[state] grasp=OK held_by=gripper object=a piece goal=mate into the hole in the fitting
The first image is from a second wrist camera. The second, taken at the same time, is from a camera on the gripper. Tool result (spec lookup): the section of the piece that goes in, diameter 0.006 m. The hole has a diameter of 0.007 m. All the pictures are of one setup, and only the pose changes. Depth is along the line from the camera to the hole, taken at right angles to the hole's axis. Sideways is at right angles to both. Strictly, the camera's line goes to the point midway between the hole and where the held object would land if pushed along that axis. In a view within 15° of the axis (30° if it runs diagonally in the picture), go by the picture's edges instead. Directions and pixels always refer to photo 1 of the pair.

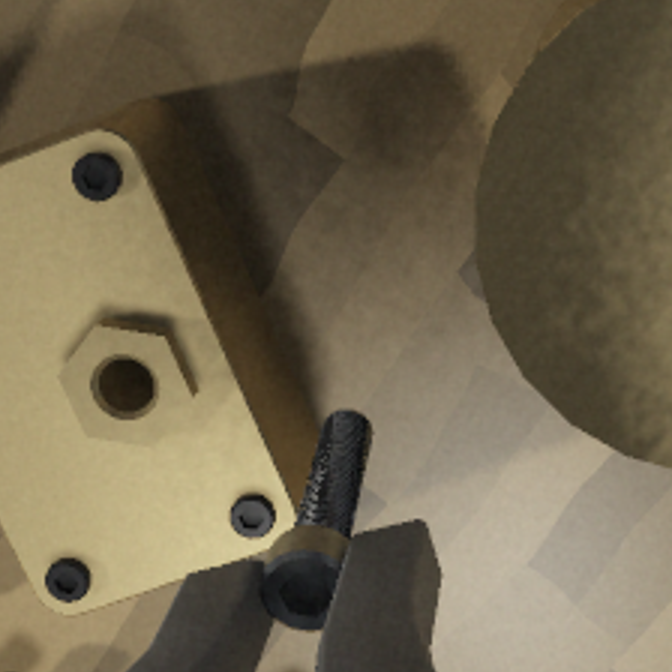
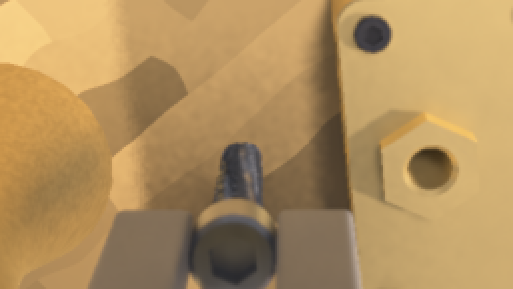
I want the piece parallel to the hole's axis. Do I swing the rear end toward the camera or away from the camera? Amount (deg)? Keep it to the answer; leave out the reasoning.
Toward, 6 degrees
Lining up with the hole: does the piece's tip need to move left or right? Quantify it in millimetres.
Left, 25.2 mm
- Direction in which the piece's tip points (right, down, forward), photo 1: [0.02, -0.45, 0.89]

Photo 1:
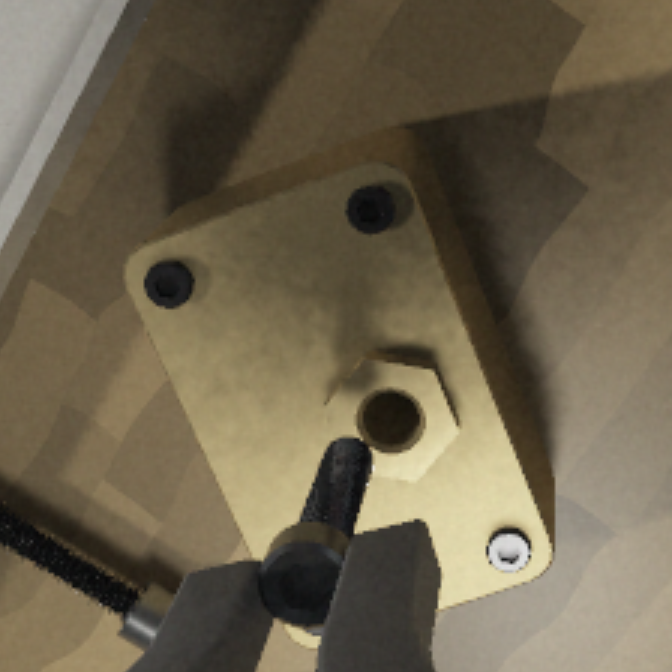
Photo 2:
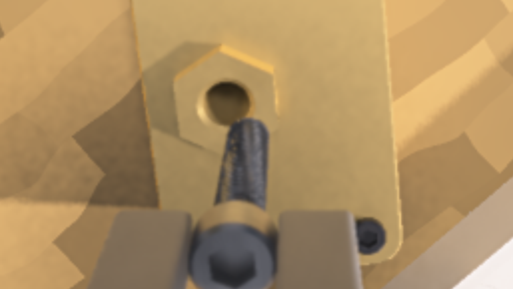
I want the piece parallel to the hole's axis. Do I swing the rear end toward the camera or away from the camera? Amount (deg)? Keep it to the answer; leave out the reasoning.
0 degrees
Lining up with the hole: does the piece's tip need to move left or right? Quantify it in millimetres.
Right, 3.3 mm
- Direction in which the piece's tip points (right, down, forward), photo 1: [0.02, -0.34, 0.94]

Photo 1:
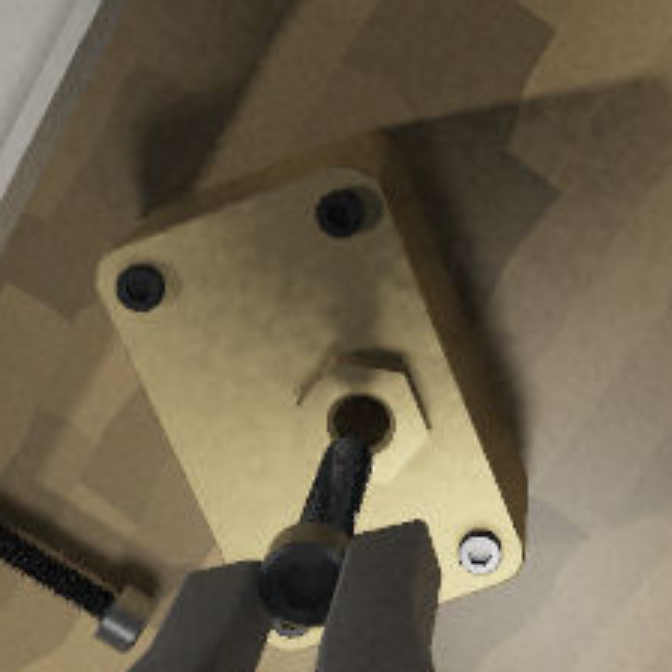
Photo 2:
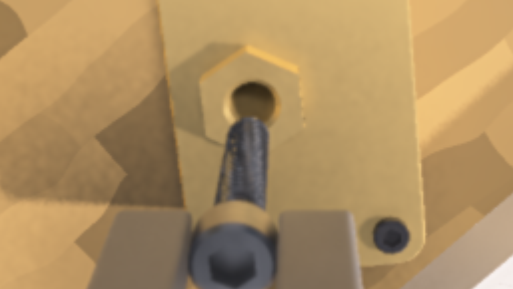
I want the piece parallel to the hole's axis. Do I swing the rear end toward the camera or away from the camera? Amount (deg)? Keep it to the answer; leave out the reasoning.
0 degrees
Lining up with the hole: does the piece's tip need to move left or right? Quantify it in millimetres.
0.0 mm
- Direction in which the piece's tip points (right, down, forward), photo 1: [0.02, -0.34, 0.94]
